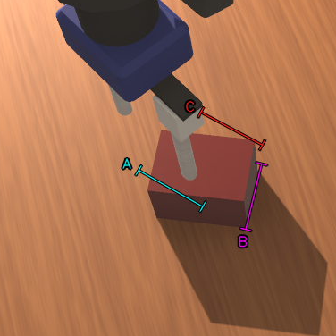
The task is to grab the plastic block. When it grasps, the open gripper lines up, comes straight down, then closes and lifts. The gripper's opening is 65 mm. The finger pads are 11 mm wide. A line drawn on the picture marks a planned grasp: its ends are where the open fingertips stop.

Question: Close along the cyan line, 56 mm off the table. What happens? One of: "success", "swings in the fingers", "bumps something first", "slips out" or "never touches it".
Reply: never touches it
